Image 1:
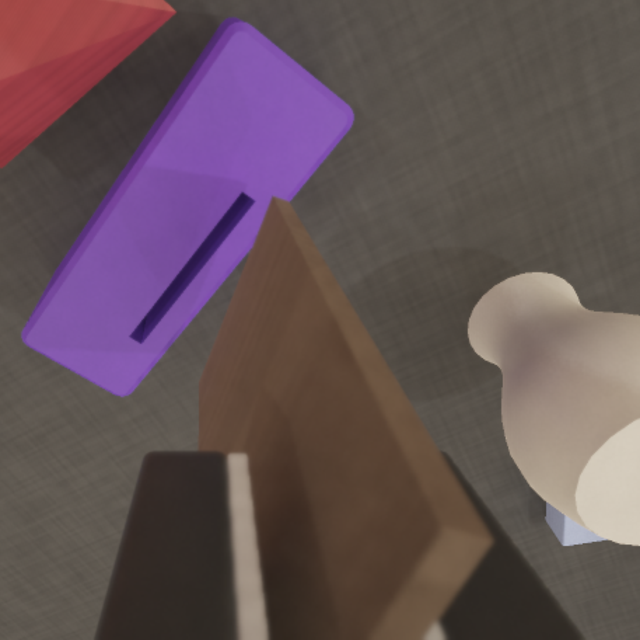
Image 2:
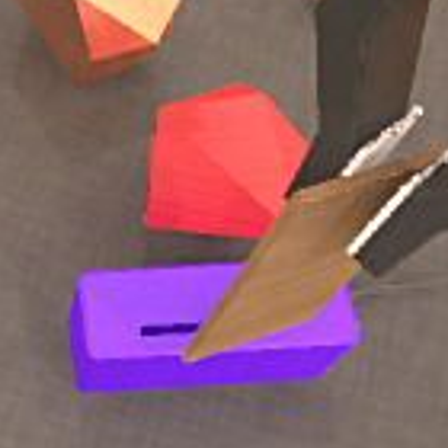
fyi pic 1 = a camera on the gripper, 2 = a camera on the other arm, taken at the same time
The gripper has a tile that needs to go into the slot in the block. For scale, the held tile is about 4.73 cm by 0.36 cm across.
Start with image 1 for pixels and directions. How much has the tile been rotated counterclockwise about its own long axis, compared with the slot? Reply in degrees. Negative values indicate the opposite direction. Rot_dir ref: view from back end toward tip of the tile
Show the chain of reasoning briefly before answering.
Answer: Across its tip, its midline runs from (233, 294) to (248, 299)
Matched to the slot, that would run from (234, 292) to (247, 301)
So it's rolled about 17° counterclockwise
Final answer: 17

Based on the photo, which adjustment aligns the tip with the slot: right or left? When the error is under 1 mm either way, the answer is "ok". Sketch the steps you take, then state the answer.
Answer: Tip at (240, 297), slot at (188, 273)
Gap along the axis ≈ 12.5 mm
Pushed straight in, it lands at (237, 272)
Its miss has a component of 49.2 px right
Scale that way ≈ 4.12 px/mm
Offset = 49.2 / 4.12 = 11.9 mm
Final answer: Left

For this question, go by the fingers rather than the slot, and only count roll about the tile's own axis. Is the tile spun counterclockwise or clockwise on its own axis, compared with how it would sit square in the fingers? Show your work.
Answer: Across its tip, its midline runs from (233, 294) to (248, 299)
Square in the fingers, that would run from (232, 297) to (248, 297)
So it's rolled about 19° clockwise
Final answer: Clockwise

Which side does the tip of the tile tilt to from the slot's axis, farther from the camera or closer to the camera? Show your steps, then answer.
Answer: If it were straight, the tile would be seen about 28° from end-on
It's seen about 23° from end-on
Its back end leans 28 - 23 = 5° closer to the camera, so its tip points farther from the camera
Final answer: Farther
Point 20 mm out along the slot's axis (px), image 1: (186, 313)
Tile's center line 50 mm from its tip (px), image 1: (263, 436)
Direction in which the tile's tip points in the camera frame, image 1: [0.00, -0.38, 0.93]
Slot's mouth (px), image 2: (209, 327)
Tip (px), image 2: (246, 337)
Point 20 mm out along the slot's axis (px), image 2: (225, 302)
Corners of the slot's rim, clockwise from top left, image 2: (139, 325), (276, 317), (278, 328), (141, 336)
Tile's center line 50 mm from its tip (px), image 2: (312, 258)
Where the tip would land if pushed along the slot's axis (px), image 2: (234, 351)
